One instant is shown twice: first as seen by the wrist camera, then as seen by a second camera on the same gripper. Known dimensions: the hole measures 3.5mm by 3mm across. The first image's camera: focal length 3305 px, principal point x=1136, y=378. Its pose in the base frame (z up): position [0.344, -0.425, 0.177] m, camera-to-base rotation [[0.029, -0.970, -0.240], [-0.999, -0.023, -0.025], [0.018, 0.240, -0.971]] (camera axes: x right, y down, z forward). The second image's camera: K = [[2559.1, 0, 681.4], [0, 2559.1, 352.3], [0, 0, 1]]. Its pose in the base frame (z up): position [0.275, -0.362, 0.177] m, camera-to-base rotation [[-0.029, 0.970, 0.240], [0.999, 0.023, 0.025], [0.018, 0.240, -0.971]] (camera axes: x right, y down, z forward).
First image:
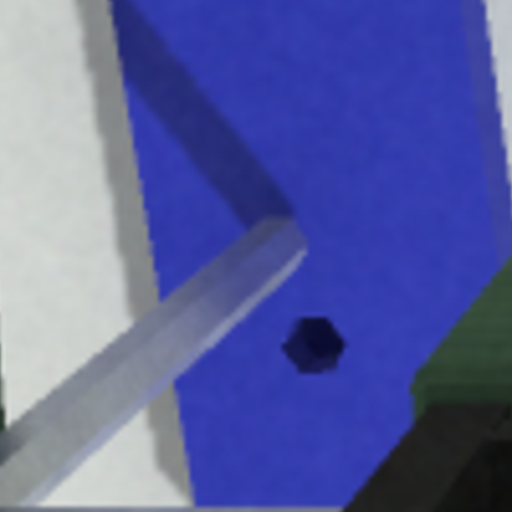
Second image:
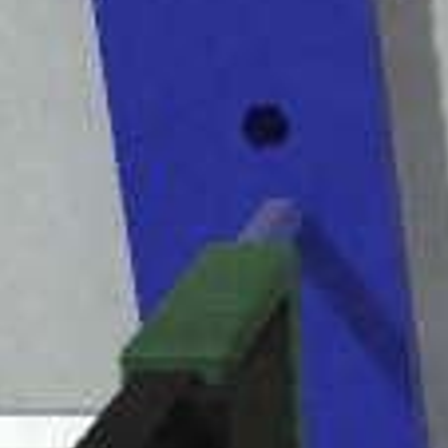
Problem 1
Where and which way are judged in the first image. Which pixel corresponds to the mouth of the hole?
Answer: x=313, y=345
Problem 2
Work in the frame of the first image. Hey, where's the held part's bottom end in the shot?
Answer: x=280, y=243
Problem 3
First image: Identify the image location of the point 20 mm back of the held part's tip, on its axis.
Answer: x=179, y=330
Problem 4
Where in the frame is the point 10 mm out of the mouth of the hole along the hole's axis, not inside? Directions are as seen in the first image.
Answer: x=268, y=391
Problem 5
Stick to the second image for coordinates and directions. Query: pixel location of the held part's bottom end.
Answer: x=281, y=216
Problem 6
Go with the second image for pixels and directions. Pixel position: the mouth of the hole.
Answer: x=265, y=127
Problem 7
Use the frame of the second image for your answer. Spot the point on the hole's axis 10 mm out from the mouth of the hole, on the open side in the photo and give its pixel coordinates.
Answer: x=243, y=152
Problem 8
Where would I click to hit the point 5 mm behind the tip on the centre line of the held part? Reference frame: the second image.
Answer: x=271, y=231
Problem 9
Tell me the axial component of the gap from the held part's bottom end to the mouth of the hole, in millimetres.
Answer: 1
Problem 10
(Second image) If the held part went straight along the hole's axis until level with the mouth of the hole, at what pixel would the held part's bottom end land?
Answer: x=284, y=212
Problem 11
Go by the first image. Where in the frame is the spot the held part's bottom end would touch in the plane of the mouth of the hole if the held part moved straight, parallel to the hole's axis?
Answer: x=287, y=237
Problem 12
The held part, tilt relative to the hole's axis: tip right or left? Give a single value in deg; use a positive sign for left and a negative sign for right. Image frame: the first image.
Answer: 0
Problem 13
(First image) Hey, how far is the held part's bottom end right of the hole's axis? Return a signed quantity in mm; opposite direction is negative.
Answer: -1
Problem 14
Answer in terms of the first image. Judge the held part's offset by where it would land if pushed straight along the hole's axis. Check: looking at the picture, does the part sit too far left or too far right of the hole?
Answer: Too far left
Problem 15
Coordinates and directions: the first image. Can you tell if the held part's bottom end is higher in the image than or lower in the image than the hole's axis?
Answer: higher
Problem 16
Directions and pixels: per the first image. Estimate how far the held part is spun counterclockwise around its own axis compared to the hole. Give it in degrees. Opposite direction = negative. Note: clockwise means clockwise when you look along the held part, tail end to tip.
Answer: -6
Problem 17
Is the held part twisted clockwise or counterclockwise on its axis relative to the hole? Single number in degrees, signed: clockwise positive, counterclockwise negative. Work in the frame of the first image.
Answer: 6
